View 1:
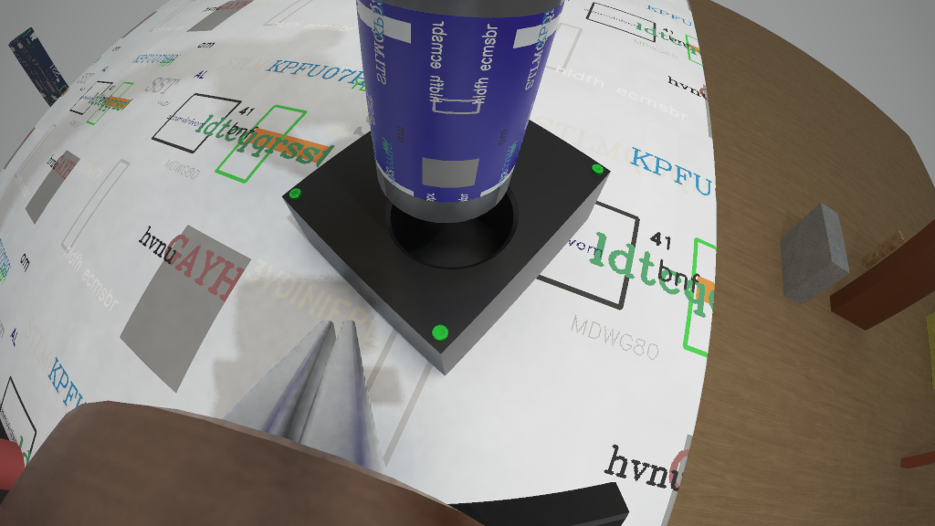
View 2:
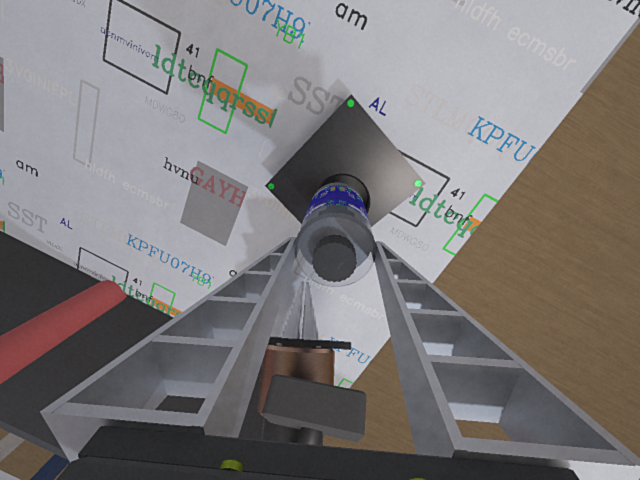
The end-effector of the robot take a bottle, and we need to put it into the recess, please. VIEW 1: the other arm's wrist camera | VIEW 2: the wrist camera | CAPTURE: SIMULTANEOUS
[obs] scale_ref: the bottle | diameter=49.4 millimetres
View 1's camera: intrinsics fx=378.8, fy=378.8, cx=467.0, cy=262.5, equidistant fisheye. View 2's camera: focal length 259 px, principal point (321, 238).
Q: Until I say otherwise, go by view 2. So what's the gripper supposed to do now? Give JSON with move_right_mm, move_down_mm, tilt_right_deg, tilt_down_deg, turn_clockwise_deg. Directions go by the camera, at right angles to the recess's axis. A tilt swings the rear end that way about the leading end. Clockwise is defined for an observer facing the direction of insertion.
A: {"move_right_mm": 2.6, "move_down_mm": -0.5, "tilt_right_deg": -4, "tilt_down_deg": -3, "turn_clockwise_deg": 0}
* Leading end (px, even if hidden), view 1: (443, 169)
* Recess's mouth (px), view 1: (451, 209)
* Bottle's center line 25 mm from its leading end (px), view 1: (447, 121)
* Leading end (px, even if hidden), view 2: (336, 208)
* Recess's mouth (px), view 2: (341, 202)
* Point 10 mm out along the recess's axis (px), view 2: (341, 204)
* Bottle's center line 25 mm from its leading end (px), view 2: (336, 217)
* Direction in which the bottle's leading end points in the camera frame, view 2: [0.07, -0.38, 0.92]
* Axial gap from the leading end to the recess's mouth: 26.4 mm
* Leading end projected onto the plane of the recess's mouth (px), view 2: (339, 202)
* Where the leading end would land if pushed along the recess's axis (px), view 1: (445, 210)
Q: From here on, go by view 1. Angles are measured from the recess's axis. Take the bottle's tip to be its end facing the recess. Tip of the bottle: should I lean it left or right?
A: Right.
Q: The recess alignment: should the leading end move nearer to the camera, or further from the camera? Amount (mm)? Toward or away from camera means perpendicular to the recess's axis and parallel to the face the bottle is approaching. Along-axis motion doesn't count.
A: Further, 0.5 mm
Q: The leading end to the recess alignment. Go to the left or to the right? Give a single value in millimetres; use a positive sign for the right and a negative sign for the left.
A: 2.6
